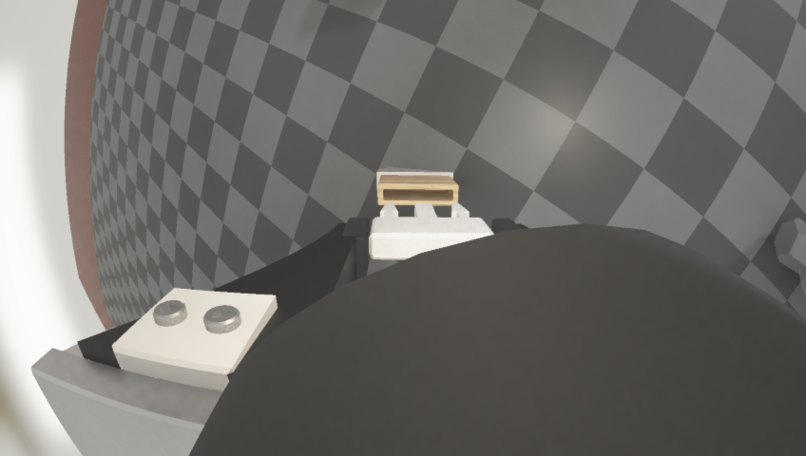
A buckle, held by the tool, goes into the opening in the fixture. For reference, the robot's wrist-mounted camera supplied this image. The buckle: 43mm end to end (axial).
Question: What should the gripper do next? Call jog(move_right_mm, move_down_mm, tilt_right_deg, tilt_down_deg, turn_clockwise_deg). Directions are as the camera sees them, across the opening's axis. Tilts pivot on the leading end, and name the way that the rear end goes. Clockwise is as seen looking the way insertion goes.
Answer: jog(0.0, 0.0, 0, 0, 0)

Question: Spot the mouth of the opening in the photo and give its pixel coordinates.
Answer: (418, 195)

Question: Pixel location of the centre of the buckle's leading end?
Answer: (422, 209)

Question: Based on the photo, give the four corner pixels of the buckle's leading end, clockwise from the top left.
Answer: (385, 202), (459, 203), (459, 215), (385, 215)

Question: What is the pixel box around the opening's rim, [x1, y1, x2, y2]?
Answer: [382, 189, 453, 201]

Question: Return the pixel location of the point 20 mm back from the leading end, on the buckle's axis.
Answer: (427, 224)

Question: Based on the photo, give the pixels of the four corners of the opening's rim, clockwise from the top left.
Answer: (382, 189), (453, 189), (453, 201), (382, 200)

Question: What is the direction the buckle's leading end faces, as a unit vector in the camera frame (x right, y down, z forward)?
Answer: [0.00, -0.29, 0.96]

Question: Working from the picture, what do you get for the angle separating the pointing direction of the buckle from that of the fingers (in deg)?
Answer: 0

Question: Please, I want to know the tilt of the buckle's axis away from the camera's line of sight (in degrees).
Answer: 15

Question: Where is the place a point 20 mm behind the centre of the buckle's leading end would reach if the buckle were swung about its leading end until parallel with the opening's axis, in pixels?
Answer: (427, 223)

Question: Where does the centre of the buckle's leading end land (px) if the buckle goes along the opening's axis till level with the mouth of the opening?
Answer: (418, 194)
